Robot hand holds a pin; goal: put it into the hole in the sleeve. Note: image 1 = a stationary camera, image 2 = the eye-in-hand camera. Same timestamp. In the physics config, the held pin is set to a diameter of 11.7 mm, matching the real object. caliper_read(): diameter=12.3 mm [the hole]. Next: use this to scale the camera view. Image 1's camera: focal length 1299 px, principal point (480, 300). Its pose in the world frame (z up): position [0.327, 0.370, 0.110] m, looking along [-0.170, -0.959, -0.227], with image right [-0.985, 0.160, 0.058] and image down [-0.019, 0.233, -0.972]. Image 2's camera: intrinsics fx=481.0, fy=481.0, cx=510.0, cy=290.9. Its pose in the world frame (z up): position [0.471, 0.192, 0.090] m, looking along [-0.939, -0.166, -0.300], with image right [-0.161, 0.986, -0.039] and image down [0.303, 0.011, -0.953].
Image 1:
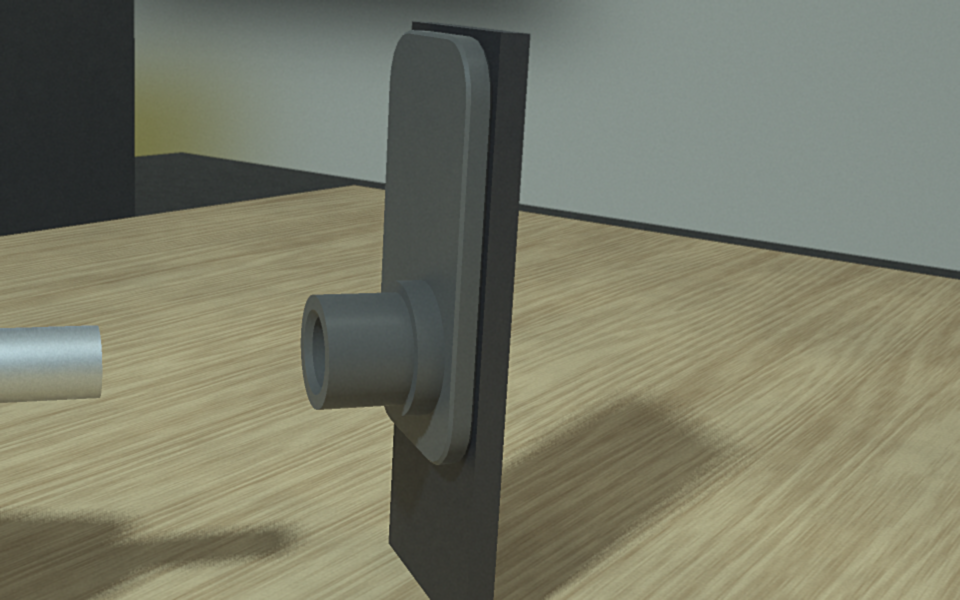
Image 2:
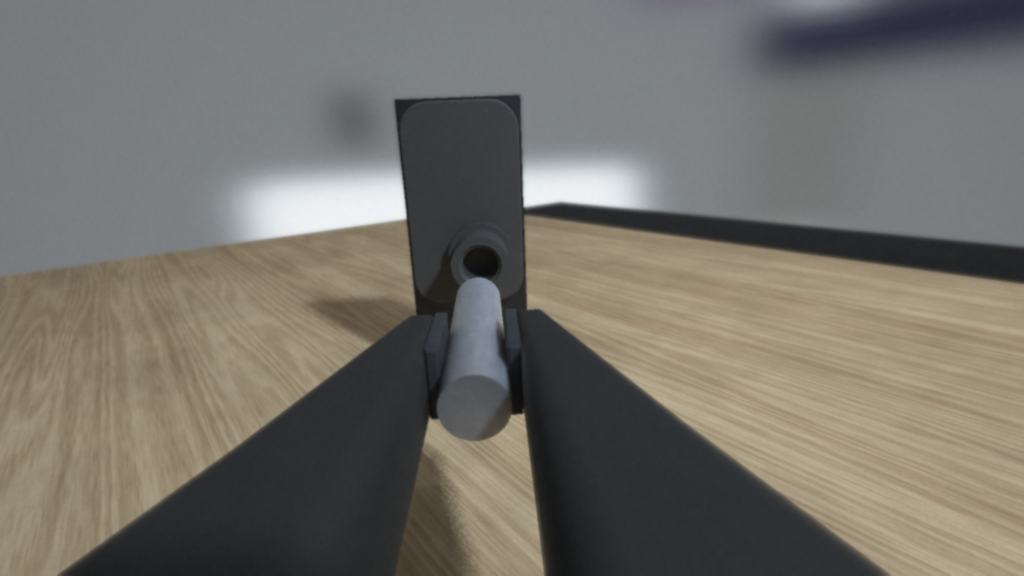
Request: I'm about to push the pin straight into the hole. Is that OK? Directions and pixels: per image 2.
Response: Yes. It's lined up and straight, so push it straight in.
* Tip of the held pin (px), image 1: (98, 361)
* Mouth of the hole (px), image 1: (314, 352)
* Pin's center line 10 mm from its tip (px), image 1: (32, 364)
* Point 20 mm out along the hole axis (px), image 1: (195, 357)
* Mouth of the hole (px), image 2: (480, 266)
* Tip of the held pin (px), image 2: (478, 298)
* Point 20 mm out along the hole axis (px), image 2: (479, 282)
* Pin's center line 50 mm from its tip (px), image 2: (475, 388)
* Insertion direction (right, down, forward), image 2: [-0.04, -0.30, 0.95]
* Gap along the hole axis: 35.5 mm
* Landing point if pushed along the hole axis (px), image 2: (480, 265)
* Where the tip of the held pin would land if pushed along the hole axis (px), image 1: (314, 351)
